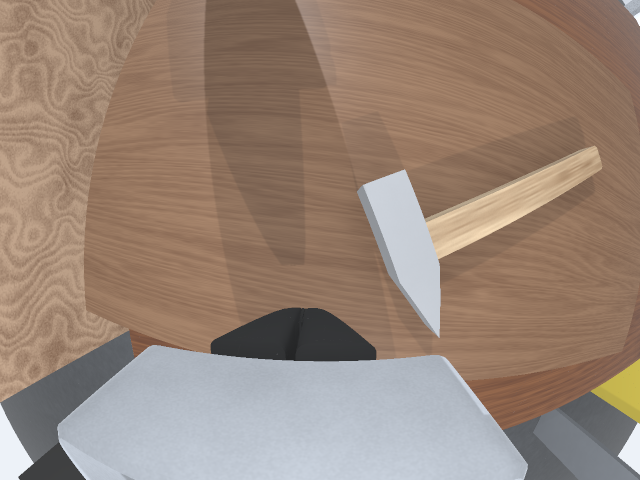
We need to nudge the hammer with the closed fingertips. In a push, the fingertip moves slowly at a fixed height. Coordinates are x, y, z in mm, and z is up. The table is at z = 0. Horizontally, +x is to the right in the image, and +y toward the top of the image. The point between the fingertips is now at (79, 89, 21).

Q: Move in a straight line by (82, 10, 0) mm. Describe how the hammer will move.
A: It slides, and turns counterclockwise by about 25° (seen from above).

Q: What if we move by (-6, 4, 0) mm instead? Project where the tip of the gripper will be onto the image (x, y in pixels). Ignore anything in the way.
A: (293, 312)

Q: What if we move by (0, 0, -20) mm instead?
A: (306, 308)
